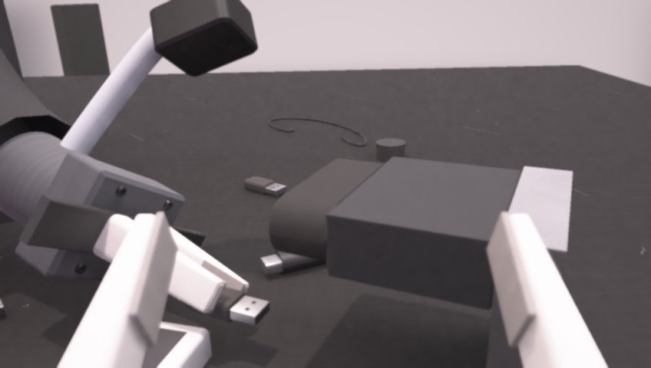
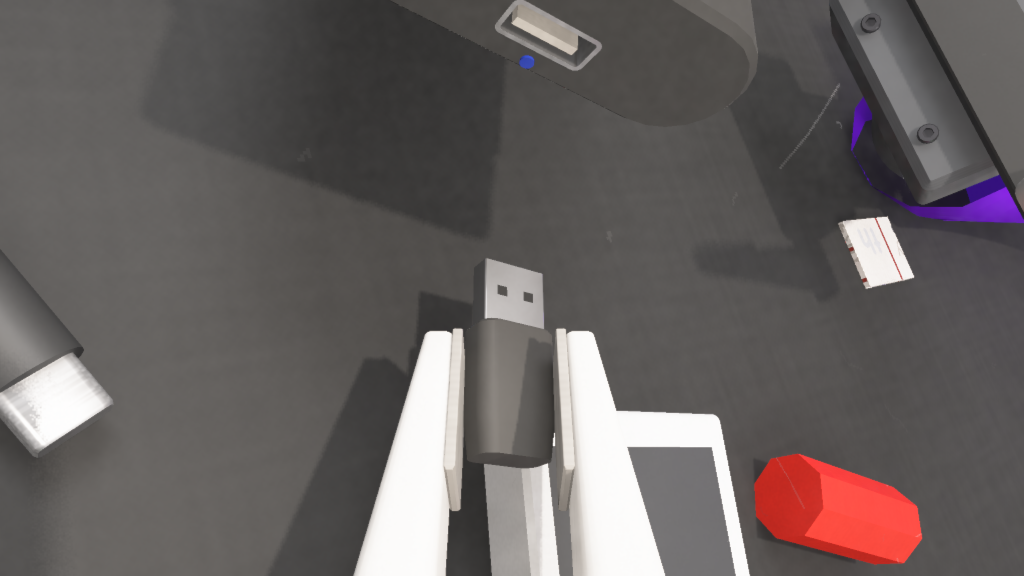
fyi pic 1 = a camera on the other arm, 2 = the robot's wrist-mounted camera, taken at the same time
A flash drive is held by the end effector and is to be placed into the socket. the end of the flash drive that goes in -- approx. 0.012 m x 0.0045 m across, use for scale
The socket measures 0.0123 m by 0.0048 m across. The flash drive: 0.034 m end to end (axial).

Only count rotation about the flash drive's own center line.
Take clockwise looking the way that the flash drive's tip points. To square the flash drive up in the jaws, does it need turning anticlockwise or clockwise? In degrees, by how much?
31.3 deg anticlockwise
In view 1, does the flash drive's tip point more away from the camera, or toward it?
toward
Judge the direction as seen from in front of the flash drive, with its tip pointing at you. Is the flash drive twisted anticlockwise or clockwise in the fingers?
anticlockwise
